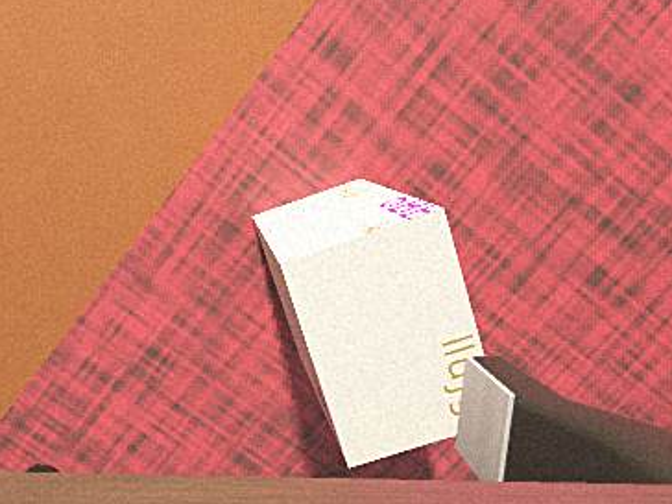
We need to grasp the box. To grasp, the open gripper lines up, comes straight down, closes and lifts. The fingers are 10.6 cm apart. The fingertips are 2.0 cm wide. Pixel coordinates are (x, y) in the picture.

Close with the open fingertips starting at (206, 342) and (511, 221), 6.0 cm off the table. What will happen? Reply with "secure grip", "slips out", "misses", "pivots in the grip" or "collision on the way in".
secure grip
